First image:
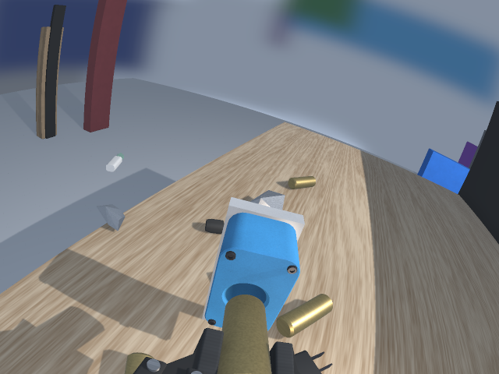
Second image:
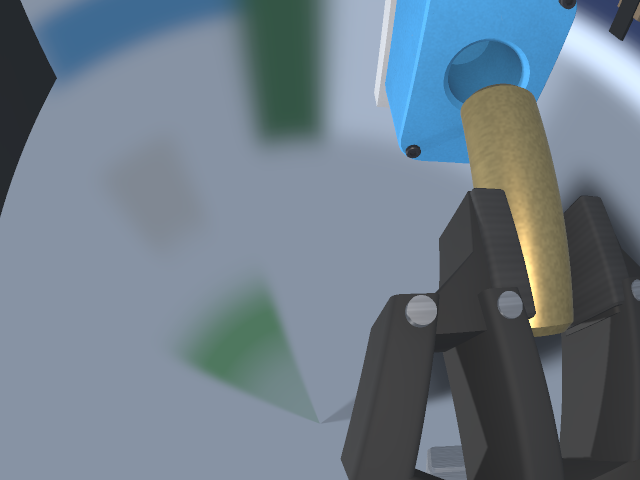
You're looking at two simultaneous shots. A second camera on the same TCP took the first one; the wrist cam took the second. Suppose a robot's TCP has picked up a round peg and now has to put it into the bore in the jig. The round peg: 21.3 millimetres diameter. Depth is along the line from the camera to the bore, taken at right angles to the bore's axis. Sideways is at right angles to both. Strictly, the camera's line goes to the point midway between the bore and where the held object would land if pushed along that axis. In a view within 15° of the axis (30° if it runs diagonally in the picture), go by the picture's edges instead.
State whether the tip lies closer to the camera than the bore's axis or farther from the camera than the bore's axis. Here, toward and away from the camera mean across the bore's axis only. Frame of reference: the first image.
Closer

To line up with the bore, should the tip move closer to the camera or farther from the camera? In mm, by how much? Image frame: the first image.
1.8 mm farther

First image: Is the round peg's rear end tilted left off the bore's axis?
No

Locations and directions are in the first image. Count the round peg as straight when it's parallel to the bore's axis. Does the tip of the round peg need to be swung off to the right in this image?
Yes.

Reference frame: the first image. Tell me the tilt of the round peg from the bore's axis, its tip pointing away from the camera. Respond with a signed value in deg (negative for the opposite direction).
19

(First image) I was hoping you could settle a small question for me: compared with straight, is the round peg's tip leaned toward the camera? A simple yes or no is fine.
No

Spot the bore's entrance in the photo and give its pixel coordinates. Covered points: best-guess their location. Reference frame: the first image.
(245, 299)

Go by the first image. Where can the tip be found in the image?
(245, 309)

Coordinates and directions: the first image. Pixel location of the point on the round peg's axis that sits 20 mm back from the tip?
(244, 332)

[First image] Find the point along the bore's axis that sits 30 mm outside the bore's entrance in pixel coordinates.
(240, 344)

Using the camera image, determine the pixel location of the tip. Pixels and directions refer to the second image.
(496, 102)

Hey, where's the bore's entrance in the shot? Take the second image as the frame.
(488, 79)

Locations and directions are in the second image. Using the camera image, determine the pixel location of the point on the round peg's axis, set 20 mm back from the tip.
(512, 171)

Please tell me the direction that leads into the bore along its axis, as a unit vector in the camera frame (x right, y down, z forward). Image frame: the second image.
[0.00, -0.86, 0.51]

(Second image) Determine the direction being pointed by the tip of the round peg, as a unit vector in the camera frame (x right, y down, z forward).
[0.00, -0.98, 0.21]

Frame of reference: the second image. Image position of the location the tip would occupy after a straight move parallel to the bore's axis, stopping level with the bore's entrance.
(486, 84)

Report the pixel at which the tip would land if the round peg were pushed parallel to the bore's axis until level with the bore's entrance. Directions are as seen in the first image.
(246, 297)
